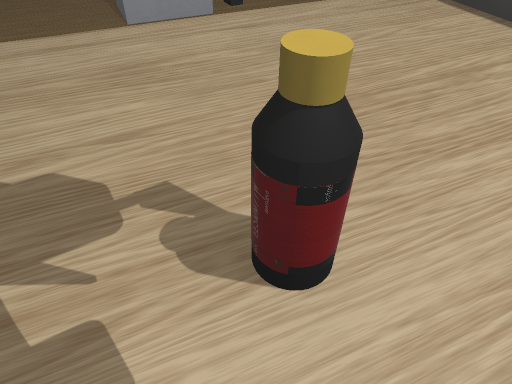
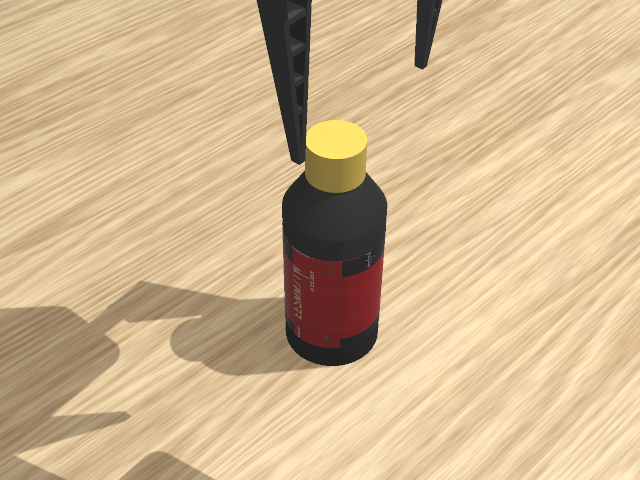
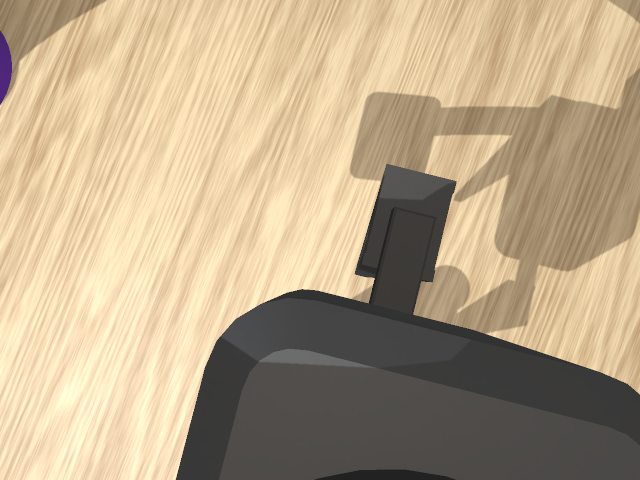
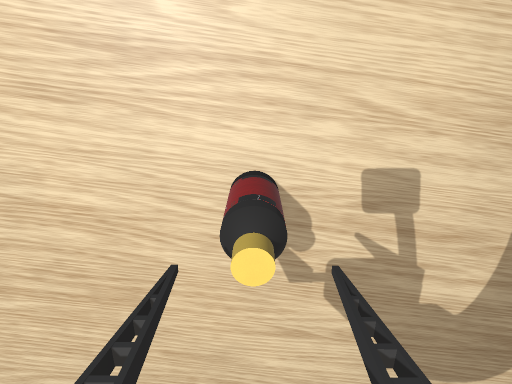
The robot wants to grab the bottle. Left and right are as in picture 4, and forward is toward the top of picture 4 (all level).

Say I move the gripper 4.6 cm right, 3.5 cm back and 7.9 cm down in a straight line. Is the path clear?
No
